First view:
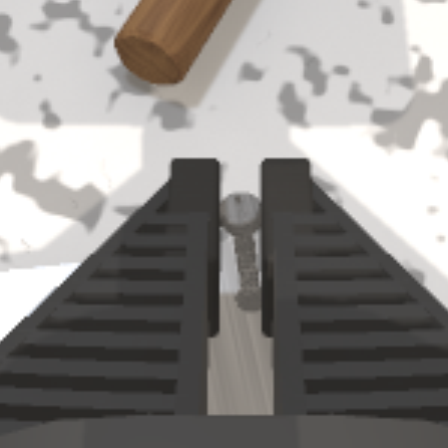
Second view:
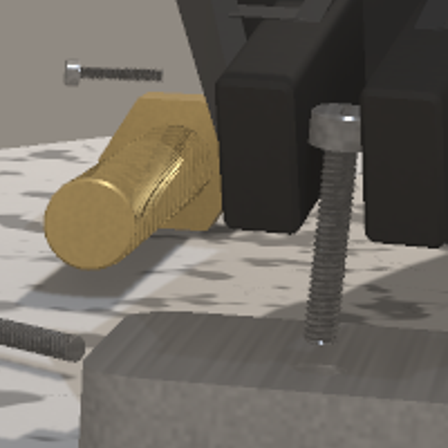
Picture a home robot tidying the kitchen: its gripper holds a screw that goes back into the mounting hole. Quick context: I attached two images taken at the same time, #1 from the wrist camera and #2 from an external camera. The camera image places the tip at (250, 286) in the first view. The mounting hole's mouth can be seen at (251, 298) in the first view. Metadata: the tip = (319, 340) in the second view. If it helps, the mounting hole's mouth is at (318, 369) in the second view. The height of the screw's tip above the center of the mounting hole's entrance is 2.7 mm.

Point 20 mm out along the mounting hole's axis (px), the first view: (252, 233)
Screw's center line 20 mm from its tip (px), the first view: (240, 209)
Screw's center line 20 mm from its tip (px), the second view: (345, 114)
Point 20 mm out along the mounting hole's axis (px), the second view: (332, 140)
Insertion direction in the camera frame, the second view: [-0.02, 0.99, 0.16]
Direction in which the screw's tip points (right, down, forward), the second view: [-0.05, 0.96, 0.27]
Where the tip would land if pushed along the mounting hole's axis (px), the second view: (318, 370)
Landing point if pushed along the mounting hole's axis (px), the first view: (250, 294)
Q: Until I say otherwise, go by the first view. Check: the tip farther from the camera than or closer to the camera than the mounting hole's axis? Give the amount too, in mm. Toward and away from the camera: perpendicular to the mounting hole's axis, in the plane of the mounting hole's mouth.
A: Farther, 0.7 mm
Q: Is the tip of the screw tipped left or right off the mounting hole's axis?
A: Right
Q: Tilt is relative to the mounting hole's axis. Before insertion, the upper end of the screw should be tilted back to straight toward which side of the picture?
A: Right
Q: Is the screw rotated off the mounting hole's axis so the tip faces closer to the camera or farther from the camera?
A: Closer
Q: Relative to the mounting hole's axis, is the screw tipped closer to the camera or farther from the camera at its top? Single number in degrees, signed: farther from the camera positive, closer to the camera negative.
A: 5
